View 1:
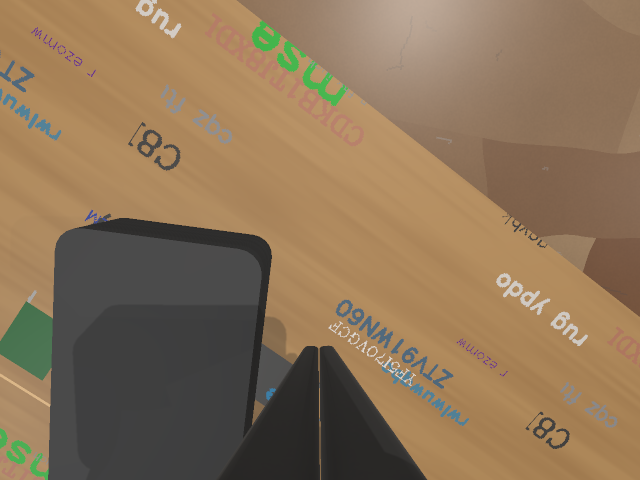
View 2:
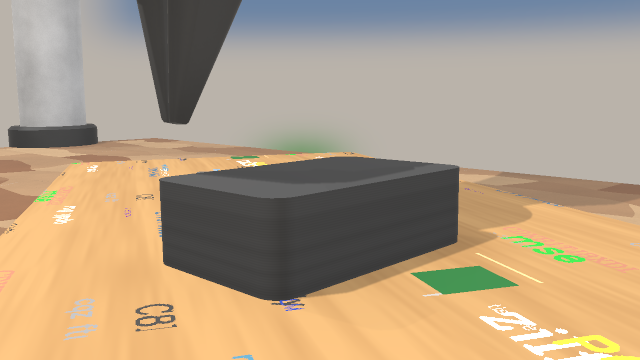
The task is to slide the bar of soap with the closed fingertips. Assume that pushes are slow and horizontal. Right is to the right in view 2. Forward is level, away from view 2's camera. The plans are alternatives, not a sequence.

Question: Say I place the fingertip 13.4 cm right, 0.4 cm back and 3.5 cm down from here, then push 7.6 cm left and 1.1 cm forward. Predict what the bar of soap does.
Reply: It slides, and turns counterclockwise by about 20° (seen from above).

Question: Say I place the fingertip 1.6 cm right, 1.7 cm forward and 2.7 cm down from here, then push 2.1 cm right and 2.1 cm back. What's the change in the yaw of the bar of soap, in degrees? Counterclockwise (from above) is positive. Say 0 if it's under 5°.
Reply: 0
